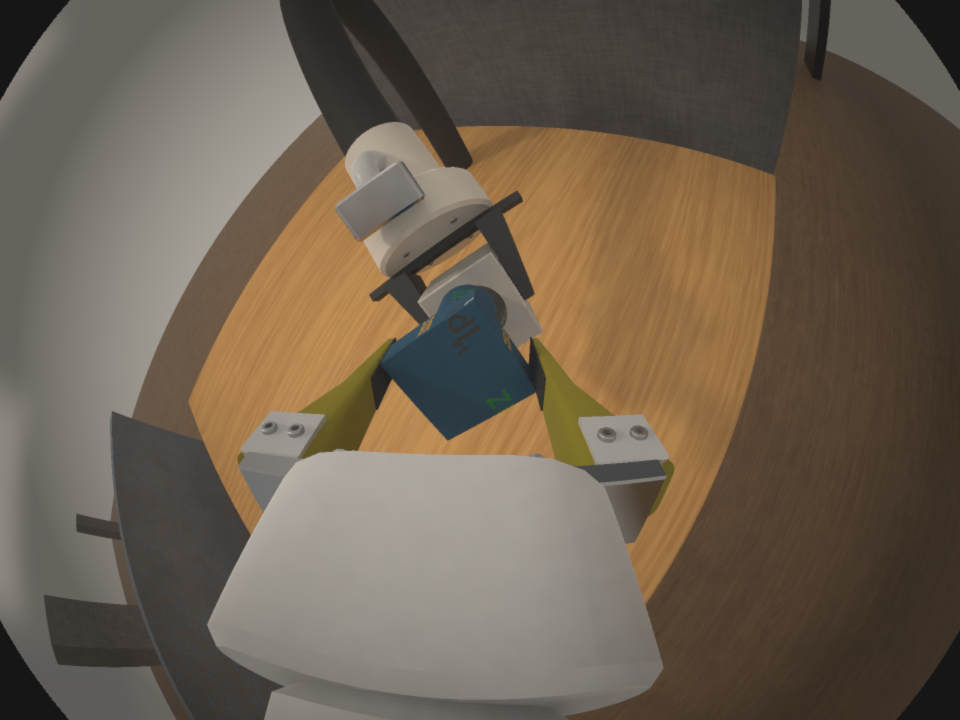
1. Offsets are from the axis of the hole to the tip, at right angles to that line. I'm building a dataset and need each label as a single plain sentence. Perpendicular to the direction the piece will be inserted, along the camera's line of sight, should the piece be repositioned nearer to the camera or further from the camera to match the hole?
It should be repositioned further from the camera.
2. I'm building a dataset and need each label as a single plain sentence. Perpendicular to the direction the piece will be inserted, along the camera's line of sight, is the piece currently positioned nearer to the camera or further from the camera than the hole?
It is positioned nearer to the camera.
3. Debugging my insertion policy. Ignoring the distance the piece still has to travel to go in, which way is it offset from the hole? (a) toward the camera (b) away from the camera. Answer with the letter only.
a
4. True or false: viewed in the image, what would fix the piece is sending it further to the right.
True
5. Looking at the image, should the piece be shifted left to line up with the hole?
No
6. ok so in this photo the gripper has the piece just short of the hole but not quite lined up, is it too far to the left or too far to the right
too far to the left
